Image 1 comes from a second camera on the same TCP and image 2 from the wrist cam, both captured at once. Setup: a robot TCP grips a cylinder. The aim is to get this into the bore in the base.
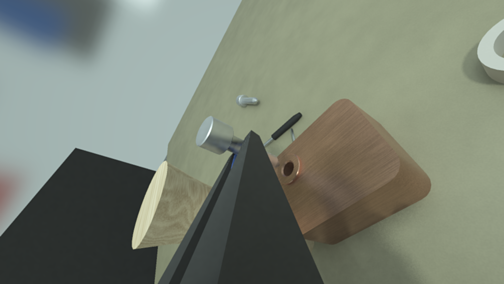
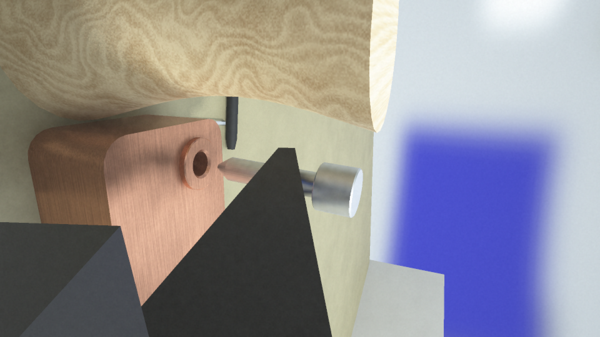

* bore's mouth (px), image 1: (287, 168)
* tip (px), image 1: (278, 164)
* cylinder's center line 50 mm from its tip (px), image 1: (215, 136)
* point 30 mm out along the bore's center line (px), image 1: (253, 154)
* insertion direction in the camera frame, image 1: [0.80, 0.36, 0.47]
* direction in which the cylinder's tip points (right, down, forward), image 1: [0.77, 0.38, 0.51]
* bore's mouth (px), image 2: (202, 164)
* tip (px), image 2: (219, 166)
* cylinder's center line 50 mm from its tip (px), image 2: (336, 189)
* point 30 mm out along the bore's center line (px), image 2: (266, 172)
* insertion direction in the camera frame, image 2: [-0.94, -0.11, 0.33]
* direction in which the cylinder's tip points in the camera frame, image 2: [-0.93, -0.17, 0.34]
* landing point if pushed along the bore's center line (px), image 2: (201, 164)
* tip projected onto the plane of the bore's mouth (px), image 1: (287, 168)
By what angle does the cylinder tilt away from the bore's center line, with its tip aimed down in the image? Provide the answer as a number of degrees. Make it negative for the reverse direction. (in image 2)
-3
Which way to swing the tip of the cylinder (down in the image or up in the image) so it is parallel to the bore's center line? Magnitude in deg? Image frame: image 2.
down, 3 degrees
